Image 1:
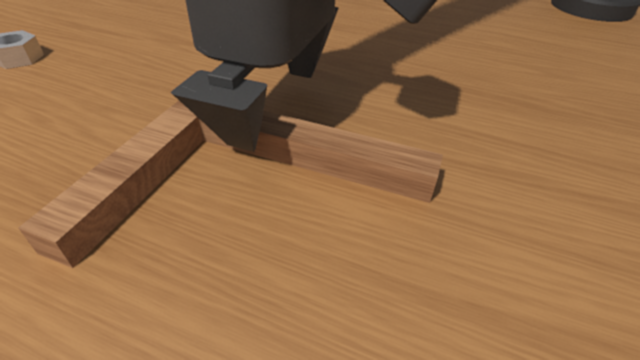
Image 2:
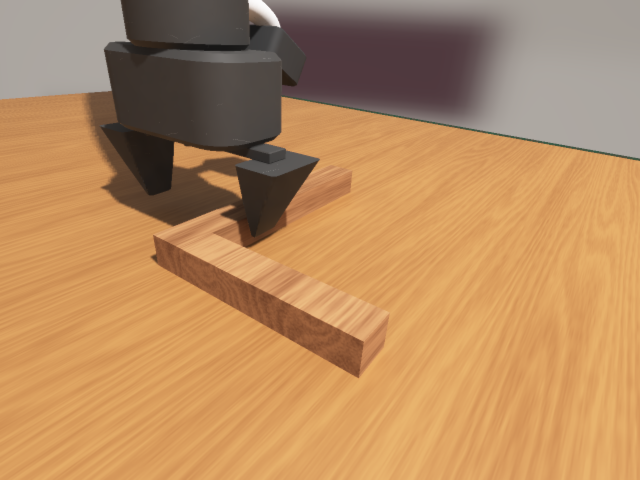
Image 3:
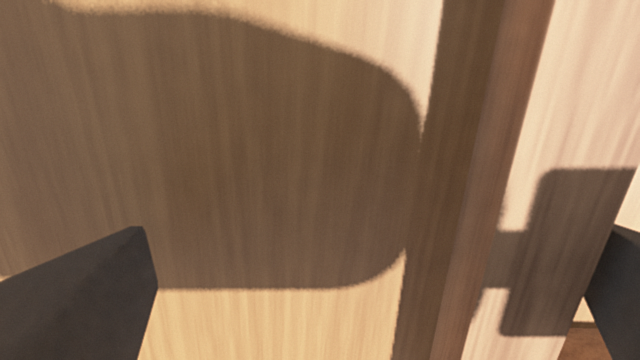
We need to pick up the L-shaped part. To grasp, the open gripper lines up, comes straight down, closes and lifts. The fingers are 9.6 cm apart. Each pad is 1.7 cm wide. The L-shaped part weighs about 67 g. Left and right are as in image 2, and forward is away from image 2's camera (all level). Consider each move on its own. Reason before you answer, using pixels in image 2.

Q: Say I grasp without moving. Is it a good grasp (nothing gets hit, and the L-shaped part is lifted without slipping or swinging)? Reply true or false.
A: Open fingertips: (160, 192) and (261, 231)
Their height above the table: 0.9 cm
Way in: clear.
The fingers overlap it by 1.0 cm from their tips.
Width at the pads: 2.0 cm
Once gripped, the pads press on it head-on.
Weight: about 67 g
Center of mass: (274, 234), 2.4 cm horizontally from the middle of where it's gripped
The pads can hold that.
Answer: true

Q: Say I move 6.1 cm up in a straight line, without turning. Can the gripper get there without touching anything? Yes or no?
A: Path of the gripper's tip: (206, 210) to (197, 115)
Height above the table: 0.9 cm to 7.0 cm
Nothing is in the way.
Answer: Yes

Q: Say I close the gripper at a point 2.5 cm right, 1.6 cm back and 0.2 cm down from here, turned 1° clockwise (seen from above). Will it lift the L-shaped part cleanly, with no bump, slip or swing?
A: Open fingertips: (189, 205) and (300, 249)
Their height above the table: 0.7 cm
Way in: clear.
The fingers overlap it by 1.2 cm from their tips.
Width at the pads: 2.0 cm
Once gripped, the pads press on it head-on.
Weight: about 67 g
Center of mass: (274, 234), 2.4 cm horizontally from the middle of where it's gripped
The pads can hold that.
Answer: Yes.

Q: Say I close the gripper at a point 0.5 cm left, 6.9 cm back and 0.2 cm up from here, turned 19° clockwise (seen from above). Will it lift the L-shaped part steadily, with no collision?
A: Open fingertips: (135, 226) and (198, 313)
Their height above the table: 1.0 cm
Way in: clear.
The fingers overlap it by 0.9 cm from their tips.
They meet a corner or a slope.
That's too steep for friction to hold.
Answer: No

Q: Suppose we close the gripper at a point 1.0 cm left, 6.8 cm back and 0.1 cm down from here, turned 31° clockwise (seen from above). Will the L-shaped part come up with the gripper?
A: Open fingertips: (146, 225) and (163, 323)
Their height above the table: 0.8 cm
Way in: clear.
The fingers overlap it by 1.1 cm from their tips.
They meet a corner or a slope.
That's too steep for friction to hold.
Answer: No.
